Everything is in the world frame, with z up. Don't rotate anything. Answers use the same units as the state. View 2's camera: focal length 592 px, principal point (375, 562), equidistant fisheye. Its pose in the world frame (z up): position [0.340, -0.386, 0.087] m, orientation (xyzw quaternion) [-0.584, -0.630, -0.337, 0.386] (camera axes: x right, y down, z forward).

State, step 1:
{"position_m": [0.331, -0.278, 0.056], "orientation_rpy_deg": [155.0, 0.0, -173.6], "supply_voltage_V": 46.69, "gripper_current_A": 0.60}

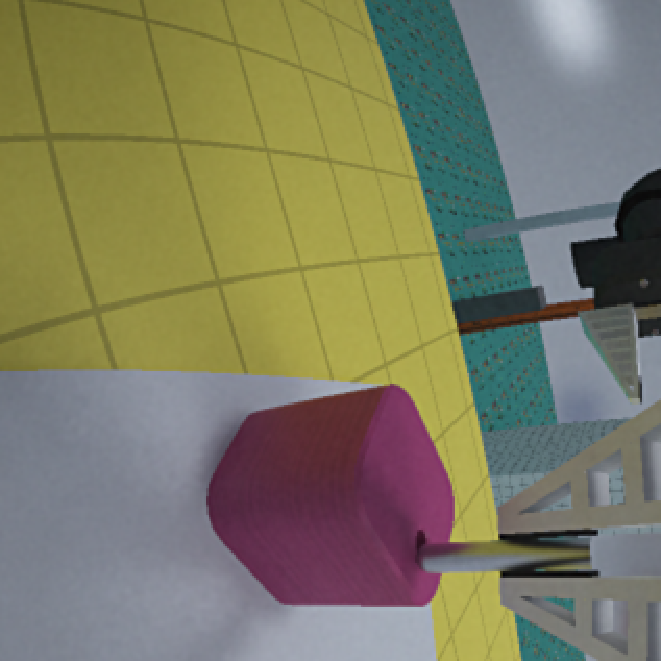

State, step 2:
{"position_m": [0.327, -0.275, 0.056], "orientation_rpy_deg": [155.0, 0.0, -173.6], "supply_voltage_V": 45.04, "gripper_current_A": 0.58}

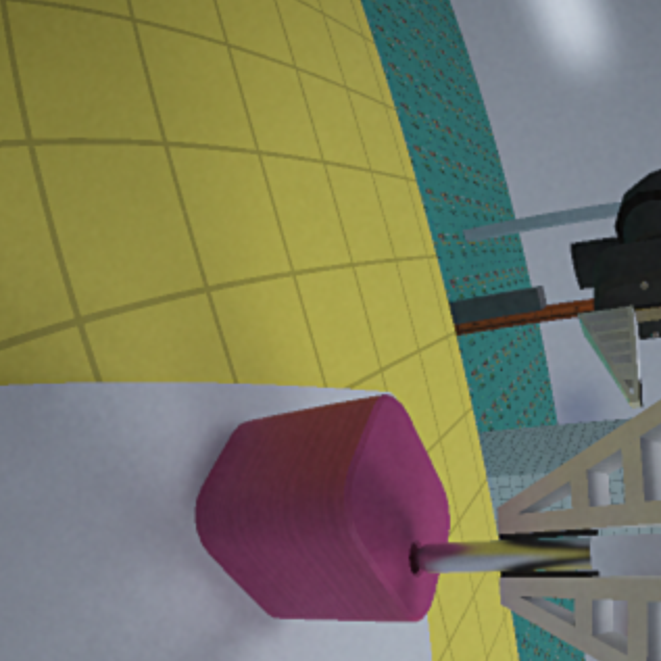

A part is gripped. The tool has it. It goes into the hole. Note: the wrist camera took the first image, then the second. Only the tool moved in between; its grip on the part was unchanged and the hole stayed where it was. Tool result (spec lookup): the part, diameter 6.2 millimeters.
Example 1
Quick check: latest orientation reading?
[155.0, 0.0, -173.6]

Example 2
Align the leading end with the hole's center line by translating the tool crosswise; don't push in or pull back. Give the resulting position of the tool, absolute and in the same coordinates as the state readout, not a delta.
[0.327, -0.275, 0.056]

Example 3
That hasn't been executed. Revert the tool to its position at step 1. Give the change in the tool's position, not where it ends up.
[0.004, -0.003, 0.000]
